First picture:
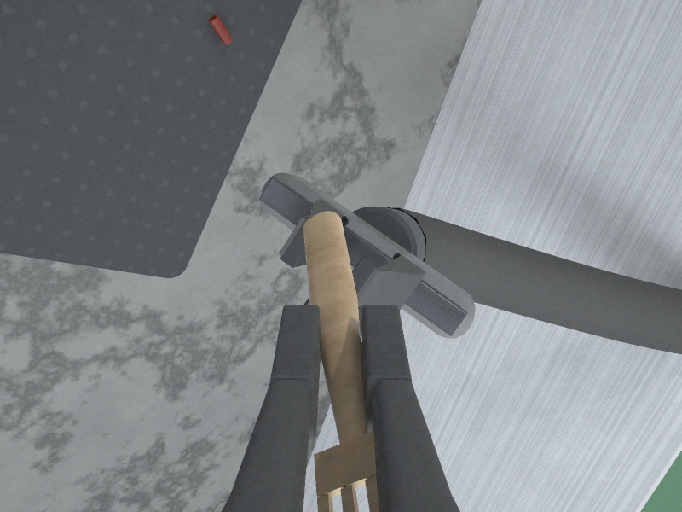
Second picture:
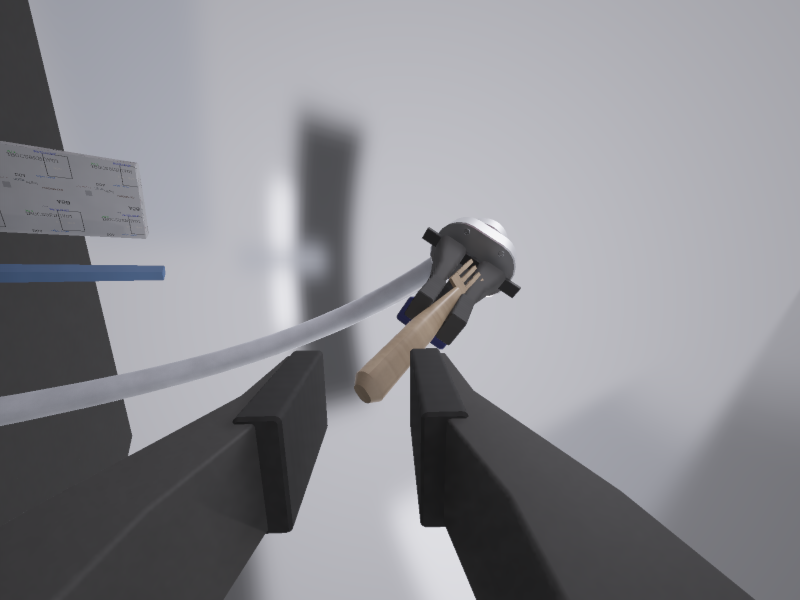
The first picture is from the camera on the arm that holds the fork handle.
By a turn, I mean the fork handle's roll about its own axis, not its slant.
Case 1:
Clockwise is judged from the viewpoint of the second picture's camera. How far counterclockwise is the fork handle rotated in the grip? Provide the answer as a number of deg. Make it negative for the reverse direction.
-26
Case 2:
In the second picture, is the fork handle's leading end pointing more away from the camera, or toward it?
Toward
